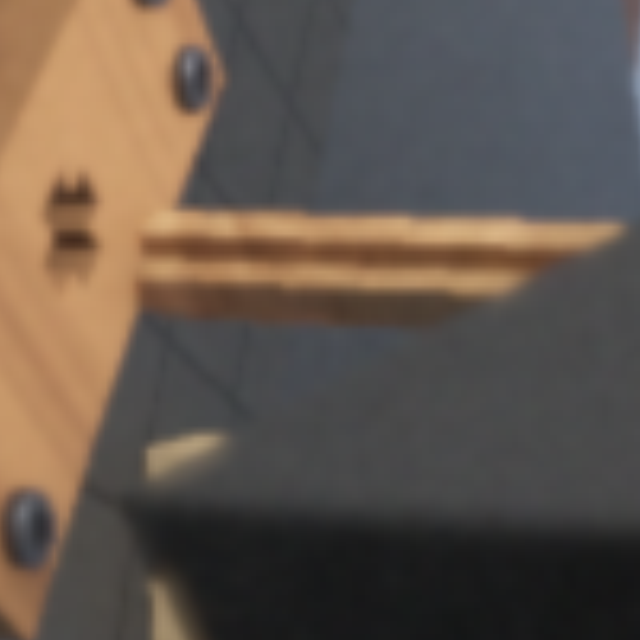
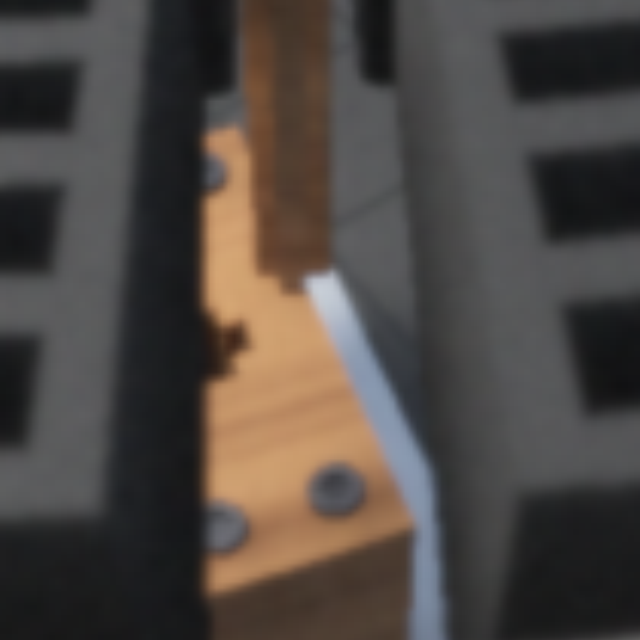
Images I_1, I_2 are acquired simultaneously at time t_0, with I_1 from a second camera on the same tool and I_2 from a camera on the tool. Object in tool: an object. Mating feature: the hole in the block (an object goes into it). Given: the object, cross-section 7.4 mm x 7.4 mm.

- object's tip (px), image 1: (151, 264)
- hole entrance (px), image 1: (73, 233)
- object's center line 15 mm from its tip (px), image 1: (340, 271)
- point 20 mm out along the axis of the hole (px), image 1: (346, 239)
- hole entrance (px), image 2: (209, 345)
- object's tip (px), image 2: (292, 267)
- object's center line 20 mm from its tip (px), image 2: (289, 130)
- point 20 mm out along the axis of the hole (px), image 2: (188, 218)
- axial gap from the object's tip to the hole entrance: 0.3 mm
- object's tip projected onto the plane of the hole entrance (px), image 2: (293, 269)
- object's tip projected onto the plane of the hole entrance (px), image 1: (148, 264)
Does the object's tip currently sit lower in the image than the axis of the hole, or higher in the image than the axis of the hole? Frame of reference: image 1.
lower
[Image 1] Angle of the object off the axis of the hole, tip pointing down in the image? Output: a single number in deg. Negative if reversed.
-1
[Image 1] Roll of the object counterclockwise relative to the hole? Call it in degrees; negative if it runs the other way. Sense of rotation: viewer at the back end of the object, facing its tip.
-17
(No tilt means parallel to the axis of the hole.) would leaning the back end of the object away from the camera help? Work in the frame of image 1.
no
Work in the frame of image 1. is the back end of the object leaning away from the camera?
yes
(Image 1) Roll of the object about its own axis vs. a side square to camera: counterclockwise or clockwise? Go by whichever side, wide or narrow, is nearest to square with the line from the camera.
counterclockwise
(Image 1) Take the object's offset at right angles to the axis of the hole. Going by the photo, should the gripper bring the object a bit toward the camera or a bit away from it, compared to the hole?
A bit toward the camera, 11.6 mm.
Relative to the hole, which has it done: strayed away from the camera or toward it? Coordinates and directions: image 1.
away
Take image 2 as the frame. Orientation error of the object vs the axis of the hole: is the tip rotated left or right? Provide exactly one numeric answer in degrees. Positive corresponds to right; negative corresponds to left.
-2
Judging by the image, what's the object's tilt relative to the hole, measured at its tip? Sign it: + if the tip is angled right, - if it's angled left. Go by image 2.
-2°
